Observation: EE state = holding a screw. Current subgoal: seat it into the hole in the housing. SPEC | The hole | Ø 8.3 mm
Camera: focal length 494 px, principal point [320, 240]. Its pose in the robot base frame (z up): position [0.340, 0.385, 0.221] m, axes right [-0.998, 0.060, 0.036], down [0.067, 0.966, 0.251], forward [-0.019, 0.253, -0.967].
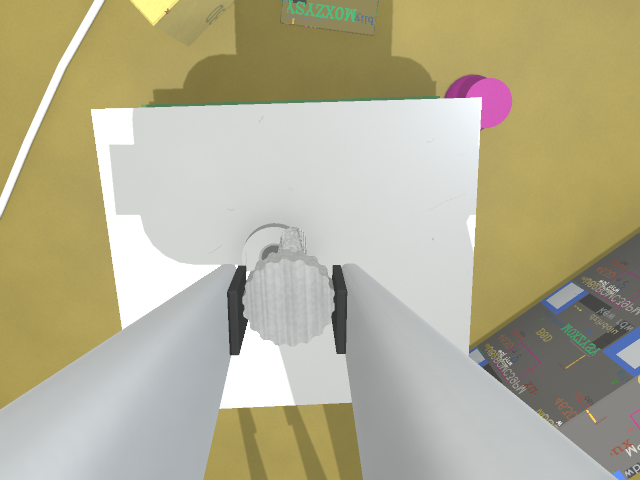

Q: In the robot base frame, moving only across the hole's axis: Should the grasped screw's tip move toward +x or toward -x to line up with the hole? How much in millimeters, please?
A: +x, 6.4 mm
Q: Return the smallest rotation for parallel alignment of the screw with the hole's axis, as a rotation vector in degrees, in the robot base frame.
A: [0, 0, 0]
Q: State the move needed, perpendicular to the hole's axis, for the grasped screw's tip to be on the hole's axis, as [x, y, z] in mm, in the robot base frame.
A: [6.4, 6.6, 0.0]
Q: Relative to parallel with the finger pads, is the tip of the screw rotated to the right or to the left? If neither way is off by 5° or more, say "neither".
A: neither
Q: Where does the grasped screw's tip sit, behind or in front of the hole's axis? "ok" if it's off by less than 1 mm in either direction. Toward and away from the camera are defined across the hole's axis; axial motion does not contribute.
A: In front
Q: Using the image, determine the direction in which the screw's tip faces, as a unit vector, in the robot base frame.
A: [0.00, 0.00, -1.00]
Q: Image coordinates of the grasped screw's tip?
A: [293, 239]
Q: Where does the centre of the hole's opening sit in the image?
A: [274, 258]
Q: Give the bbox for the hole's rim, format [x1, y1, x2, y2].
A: [261, 246, 287, 271]
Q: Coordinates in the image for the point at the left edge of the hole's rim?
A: [261, 257]
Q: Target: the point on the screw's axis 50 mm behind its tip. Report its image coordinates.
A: [289, 298]
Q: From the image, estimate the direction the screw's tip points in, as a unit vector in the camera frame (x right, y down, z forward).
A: [-0.04, -0.25, 0.97]
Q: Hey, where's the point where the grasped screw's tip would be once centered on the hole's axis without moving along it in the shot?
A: [274, 261]
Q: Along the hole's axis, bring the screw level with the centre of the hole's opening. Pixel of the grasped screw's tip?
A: [293, 237]
